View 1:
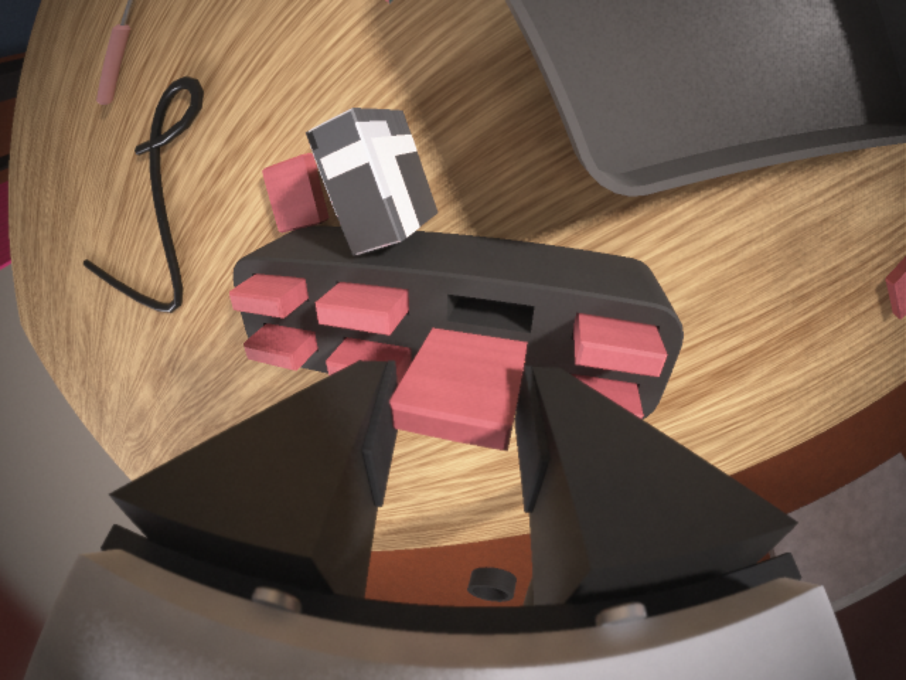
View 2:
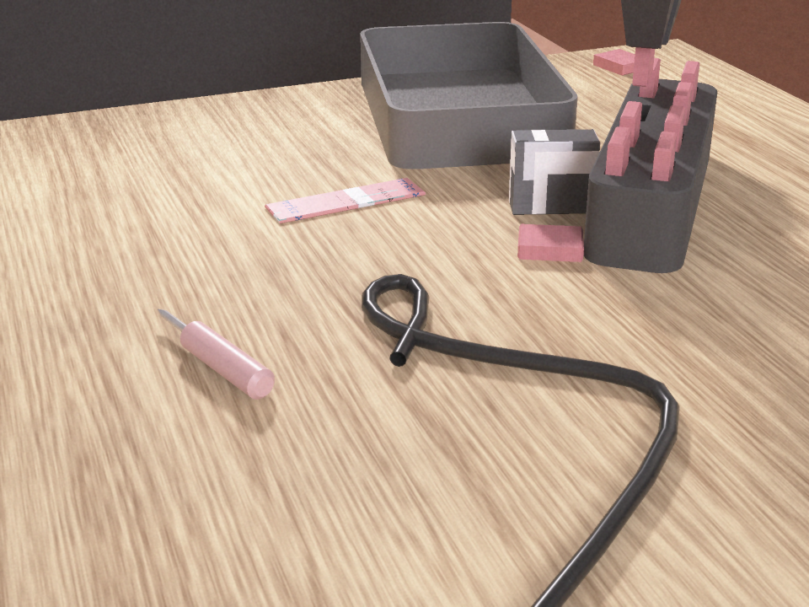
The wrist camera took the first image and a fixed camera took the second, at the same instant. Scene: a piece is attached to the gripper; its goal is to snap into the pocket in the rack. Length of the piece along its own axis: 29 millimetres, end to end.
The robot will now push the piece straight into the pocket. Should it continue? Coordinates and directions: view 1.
Yes. It's lined up and straight, so slide it straight in.

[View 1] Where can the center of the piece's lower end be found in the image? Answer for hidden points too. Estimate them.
(479, 345)

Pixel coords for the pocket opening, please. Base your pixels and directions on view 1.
(489, 313)

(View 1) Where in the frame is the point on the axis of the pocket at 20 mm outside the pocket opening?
(475, 352)

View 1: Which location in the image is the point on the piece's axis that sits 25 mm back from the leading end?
(453, 415)

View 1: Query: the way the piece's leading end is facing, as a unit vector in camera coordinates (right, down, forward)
[0.25, -0.51, 0.82]

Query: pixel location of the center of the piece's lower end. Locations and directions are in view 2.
(642, 79)

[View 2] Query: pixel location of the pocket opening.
(639, 112)

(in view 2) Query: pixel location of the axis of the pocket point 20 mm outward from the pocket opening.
(643, 73)

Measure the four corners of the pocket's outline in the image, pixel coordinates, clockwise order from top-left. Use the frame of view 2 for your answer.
(634, 103), (651, 105), (644, 121), (627, 119)

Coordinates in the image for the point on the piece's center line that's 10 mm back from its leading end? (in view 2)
(644, 59)

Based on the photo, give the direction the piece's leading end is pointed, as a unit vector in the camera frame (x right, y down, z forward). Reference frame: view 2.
[0.01, 0.88, 0.48]

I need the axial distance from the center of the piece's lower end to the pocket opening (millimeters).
16.6 mm

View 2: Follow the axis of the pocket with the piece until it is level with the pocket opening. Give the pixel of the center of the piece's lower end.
(639, 112)

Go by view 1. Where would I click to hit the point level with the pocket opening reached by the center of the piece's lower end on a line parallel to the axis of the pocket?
(490, 313)
